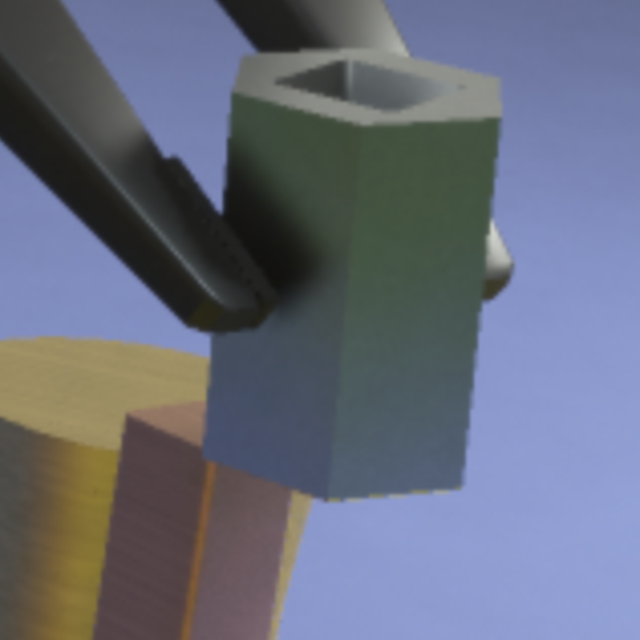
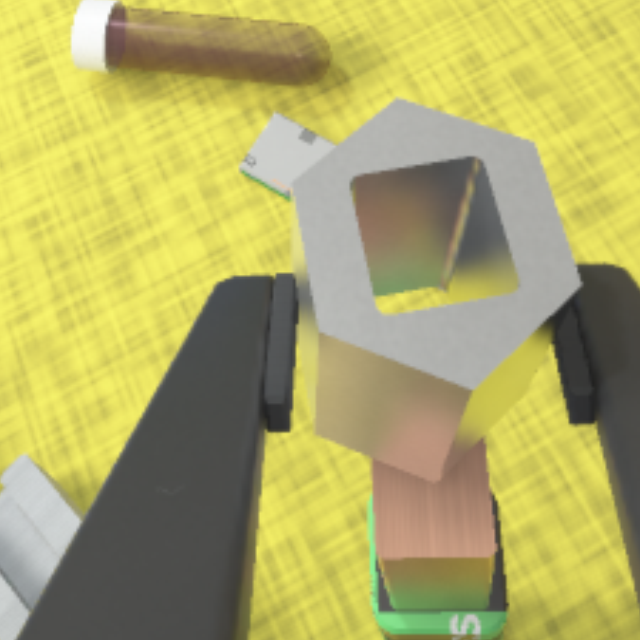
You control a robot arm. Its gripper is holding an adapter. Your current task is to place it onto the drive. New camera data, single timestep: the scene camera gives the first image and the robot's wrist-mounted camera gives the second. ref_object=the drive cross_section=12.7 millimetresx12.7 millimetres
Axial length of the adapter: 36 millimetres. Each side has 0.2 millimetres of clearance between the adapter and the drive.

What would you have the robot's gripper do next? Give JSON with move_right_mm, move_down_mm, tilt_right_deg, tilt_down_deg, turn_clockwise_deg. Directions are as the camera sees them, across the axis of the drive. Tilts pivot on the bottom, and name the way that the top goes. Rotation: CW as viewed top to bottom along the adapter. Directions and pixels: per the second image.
{"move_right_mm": 1.7, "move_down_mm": 13.8, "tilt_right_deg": -6, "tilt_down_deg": 0, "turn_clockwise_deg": 10}
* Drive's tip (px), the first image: [213, 425]
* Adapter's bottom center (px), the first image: [334, 448]
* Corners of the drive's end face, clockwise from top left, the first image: [121, 411], [211, 399], [305, 439], [215, 453]
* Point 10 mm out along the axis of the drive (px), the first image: [228, 327]
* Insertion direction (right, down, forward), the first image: [-0.12, 0.97, 0.20]
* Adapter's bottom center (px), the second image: [405, 351]
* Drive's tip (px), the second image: [431, 489]
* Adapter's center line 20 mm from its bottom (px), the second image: [418, 291]
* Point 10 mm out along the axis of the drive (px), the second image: [429, 469]
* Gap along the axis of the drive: 2 mm
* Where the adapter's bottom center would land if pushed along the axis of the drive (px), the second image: [405, 356]
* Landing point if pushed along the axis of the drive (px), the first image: [330, 469]
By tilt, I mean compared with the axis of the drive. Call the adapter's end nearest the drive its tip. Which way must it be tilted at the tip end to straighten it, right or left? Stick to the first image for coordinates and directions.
left
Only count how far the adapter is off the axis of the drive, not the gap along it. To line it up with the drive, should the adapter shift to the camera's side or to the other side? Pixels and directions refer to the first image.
the other side
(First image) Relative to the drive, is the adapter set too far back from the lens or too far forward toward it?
Too far forward toward the lens, 8 mm.
